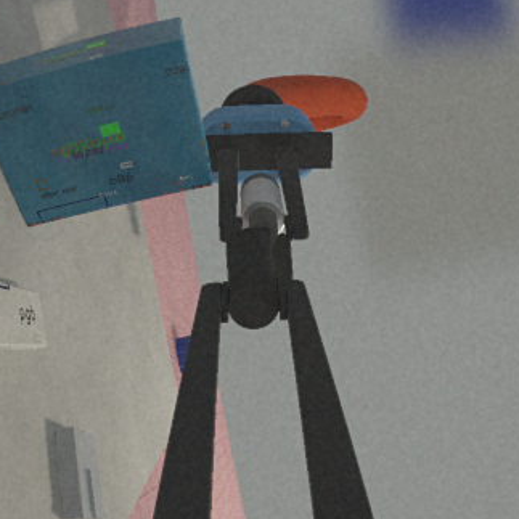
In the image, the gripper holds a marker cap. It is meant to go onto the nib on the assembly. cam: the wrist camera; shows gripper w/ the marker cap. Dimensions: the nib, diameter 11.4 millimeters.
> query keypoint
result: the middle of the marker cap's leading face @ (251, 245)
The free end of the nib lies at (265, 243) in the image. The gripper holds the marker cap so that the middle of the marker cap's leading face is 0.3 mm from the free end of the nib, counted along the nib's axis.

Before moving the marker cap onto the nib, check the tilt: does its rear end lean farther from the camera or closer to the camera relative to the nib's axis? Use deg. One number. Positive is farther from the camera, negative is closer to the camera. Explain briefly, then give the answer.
Leading end at (251, 245)
30 mm back along its center line: (252, 283)
If it were straight, that would be at (253, 285)
The difference has a component of 2.3 px closer to the camera
At about 2.88 px/mm, that's 2.3 / 2.88 = 0.8 mm
Its rear end leans asin(0.8 / 30) = 2° that way, so its leading end points farther from the camera
Answer: -2
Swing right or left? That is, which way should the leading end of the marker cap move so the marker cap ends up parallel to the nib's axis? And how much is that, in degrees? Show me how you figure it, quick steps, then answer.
Leading end at (251, 245)
30 mm back along its center line: (252, 283)
If it were straight, that would be at (253, 285)
The difference has a component of 0.1 px left
At about 3.28 px/mm, that's 0.1 / 3.28 = 0.0 mm
Its rear end leans asin(0.0 / 30) = 0° that way
Answer: 0 degrees
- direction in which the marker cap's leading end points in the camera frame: [-0.03, -0.47, 0.88]
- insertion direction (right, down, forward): [-0.03, -0.49, 0.87]
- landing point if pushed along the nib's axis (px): (251, 244)
